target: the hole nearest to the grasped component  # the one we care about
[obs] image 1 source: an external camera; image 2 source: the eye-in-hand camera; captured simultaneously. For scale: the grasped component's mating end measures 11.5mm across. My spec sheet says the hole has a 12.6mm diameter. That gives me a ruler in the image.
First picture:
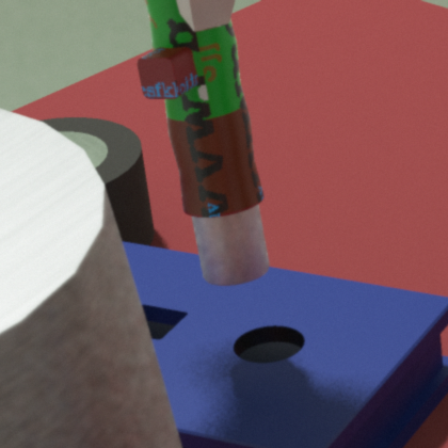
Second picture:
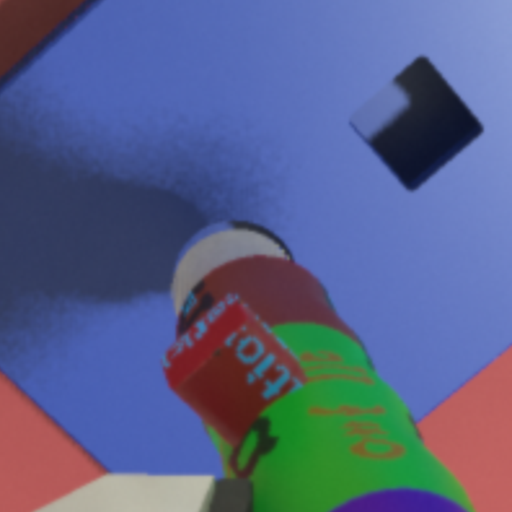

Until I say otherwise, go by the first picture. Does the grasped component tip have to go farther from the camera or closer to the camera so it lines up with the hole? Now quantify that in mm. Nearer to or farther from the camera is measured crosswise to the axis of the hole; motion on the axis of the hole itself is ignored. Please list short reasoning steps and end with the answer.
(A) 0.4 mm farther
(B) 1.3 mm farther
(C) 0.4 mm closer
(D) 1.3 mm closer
The first picture: tip at (236, 273), hole at (269, 344)
The second picture: tip at (234, 288), hole at (236, 280)
Let g be the gap along the axis, d the offset away from the first picture's camera, and s the offset to the right in the first picture
s ≈ -3.9 mm
In the first picture it looks 12.7 mm out along the axis: 0.86 g + 0.51 d = 12.7
In the second picture it looks -0.2 mm across the axis (right is positive): 0.96 d - 0.28 s = -0.2
Solving: g = 15.6 mm, d = -1.3 mm
Final answer: B
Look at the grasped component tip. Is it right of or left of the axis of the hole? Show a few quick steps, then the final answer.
Tip at (236, 273), hole at (269, 344)
Gap along the axis ≈ 15.5 mm
Pushed straight in, it lands at (247, 350)
Its miss has a component of 22.5 px left
Scale that way ≈ 5.75 px/mm
Offset = 22.5 / 5.75 = 3.9 mm
Final answer: Left
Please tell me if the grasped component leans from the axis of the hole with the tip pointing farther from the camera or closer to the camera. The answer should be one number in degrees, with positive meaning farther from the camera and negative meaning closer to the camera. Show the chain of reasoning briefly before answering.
If it were straight, the grasped component would be seen about 61° from end-on
It's seen about 69° from end-on
Its tail end leans 69 - 61 = 8° farther from the camera, so its tip points closer to the camera
Final answer: -8
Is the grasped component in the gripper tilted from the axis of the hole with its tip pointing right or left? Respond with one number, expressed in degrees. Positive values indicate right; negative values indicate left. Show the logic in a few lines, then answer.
Tip at (236, 273)
30 mm back along its center line: (205, 106)
If it were straight, that would be at (215, 113)
The difference has a component of 9.0 px left
At about 6.09 px/mm, that's 9.0 / 6.09 = 1.5 mm
Its tail end leans asin(1.5 / 30) = 3° that way, so its tip points right
Final answer: 3
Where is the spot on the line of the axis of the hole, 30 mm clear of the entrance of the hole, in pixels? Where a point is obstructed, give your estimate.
(249, 191)
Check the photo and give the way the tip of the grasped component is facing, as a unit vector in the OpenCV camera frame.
[0.15, 0.92, 0.37]
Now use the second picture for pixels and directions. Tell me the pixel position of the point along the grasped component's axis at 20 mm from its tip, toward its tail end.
(272, 363)
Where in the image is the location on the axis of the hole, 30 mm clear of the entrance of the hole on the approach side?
(239, 389)
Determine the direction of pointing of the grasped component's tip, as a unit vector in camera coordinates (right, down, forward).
[-0.28, -0.37, 0.88]
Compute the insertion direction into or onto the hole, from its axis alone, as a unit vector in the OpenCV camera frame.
[-0.14, -0.39, 0.91]
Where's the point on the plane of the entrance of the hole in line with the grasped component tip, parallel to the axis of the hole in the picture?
(233, 240)
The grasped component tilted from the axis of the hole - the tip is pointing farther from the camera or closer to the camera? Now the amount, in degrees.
1° farther
